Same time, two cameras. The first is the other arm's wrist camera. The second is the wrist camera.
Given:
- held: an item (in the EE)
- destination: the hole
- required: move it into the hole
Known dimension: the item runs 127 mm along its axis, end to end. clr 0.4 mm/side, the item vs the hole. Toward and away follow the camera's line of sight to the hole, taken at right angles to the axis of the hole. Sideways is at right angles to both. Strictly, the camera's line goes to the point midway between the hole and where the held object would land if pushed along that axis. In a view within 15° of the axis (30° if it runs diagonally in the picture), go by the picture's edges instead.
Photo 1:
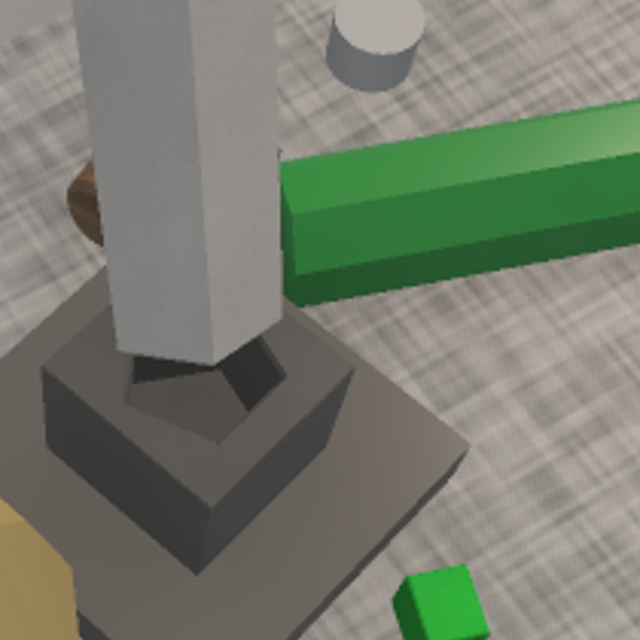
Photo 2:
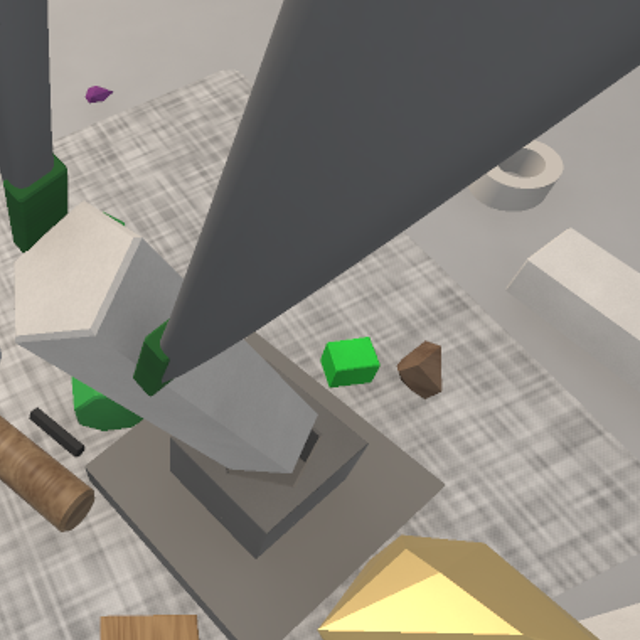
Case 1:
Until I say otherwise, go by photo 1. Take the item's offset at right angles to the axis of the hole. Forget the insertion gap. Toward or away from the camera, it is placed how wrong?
Too far away from the camera
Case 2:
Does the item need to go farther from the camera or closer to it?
Closer to the camera, by 2 mm.
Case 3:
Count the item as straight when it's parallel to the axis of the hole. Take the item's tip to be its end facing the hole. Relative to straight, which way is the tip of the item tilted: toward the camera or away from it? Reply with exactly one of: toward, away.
toward
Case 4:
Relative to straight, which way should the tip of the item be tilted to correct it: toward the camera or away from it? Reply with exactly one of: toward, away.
away
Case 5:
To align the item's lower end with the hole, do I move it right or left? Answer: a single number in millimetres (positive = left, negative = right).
-2
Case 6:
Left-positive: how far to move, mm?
-2 mm
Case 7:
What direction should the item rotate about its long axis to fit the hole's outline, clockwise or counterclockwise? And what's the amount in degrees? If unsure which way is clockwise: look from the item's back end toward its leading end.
0°
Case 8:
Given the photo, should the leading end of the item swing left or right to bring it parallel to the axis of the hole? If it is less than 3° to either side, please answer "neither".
left
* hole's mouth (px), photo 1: [199, 365]
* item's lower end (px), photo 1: [195, 326]
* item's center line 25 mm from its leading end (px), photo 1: [186, 218]
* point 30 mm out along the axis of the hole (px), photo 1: [211, 285]
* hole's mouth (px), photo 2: [266, 440]
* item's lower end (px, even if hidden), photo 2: [265, 430]
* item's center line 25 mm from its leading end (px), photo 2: [239, 409]
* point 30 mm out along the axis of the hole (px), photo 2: [277, 405]
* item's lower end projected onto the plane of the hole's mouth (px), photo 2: [261, 444]
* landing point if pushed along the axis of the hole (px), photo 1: [190, 359]
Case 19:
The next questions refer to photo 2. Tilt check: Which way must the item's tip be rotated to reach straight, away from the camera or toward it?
The tip must be rotated 16° toward the camera.
